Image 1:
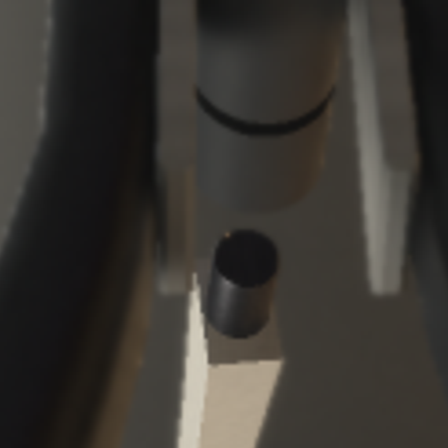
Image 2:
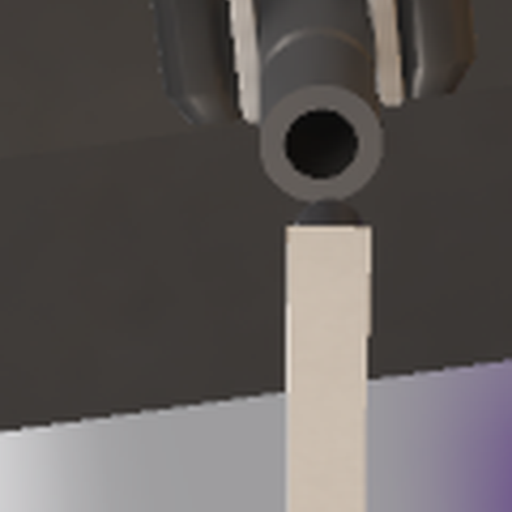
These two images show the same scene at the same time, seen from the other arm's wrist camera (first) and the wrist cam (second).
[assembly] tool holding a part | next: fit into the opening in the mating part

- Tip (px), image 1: (246, 258)
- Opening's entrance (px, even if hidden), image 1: (254, 153)
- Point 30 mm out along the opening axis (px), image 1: (229, 405)
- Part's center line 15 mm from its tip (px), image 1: (226, 372)
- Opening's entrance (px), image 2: (321, 144)
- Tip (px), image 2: (328, 229)
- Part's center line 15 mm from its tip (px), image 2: (327, 372)
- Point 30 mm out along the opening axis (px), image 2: (336, 407)
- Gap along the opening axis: 11.0 mm
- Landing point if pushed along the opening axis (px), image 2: (323, 143)
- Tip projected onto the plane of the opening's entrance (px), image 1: (257, 154)

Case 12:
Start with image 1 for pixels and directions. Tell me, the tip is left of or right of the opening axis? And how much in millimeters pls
0.1 mm right

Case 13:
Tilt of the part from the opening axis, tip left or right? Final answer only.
Right

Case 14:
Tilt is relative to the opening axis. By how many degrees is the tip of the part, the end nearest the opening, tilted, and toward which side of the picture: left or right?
2.1° to the right
